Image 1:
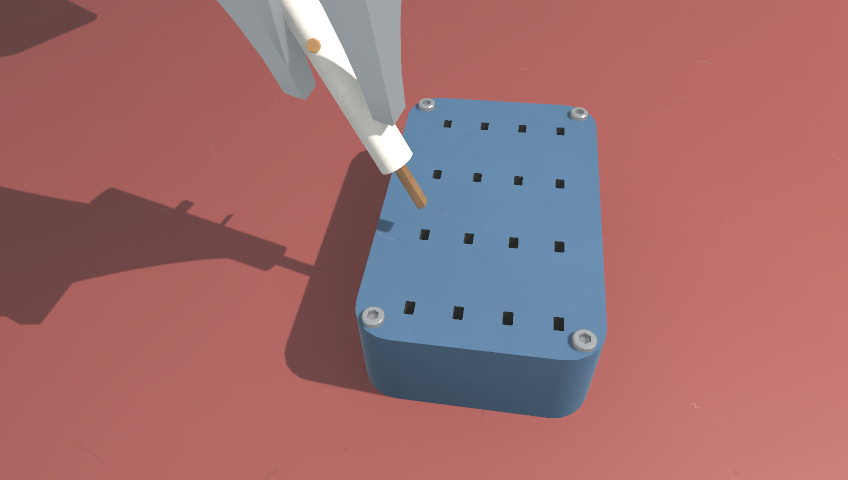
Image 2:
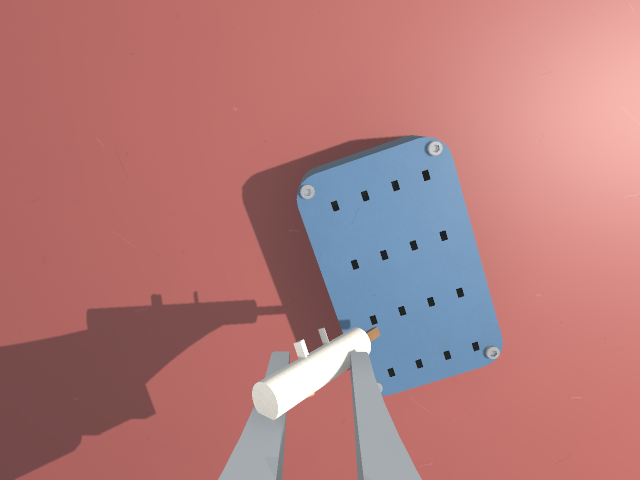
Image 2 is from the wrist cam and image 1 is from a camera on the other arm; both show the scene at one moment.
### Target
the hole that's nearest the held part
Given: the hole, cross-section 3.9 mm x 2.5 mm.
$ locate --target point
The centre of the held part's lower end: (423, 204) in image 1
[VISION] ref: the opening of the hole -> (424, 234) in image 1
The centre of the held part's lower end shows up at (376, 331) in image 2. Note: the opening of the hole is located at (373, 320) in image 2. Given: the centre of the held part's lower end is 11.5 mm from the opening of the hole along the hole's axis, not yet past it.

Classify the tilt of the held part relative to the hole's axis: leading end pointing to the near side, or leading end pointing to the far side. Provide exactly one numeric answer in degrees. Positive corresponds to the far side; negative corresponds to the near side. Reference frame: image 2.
14
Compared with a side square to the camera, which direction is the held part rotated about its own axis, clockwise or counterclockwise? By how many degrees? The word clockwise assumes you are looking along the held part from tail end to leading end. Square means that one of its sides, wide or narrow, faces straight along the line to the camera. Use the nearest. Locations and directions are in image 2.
Hard to tell from this view: probably between 23° clockwise and 5° counterclockwise. A closer look or another angle would help.
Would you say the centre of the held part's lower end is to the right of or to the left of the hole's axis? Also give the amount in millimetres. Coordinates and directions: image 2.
0 mm
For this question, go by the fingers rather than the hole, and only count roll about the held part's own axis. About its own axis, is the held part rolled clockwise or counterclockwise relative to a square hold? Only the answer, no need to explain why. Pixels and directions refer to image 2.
Counterclockwise
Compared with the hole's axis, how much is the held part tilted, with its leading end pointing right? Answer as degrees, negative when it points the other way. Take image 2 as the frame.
31
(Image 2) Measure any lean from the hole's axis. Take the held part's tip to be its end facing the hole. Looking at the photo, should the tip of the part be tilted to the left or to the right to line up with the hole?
To the left.
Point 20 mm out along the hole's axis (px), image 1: (422, 180)
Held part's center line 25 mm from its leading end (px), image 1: (372, 123)
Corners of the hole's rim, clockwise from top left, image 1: (421, 229), (430, 229), (428, 240), (419, 239)
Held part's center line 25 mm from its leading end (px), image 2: (343, 352)
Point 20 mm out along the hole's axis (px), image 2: (379, 341)
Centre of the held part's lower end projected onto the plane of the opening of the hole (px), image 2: (373, 319)
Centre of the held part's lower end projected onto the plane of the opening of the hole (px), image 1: (424, 234)
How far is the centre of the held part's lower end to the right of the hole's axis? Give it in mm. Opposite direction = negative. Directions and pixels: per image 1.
0
